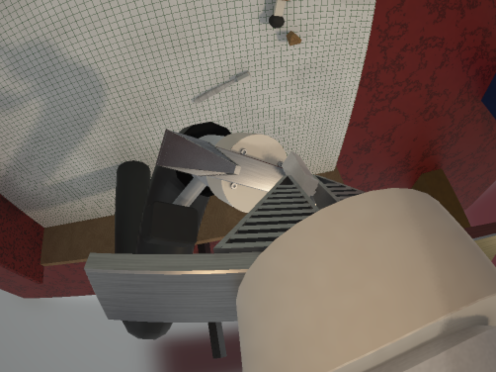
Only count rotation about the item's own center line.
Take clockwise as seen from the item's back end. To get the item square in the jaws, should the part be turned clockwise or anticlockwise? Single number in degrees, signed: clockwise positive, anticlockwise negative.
-29
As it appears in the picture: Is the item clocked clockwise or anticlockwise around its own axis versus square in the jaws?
clockwise
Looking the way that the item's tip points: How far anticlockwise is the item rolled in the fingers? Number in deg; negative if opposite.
-29
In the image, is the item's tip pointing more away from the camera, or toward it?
away
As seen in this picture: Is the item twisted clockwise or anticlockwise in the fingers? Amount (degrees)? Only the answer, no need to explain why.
clockwise, 29 degrees
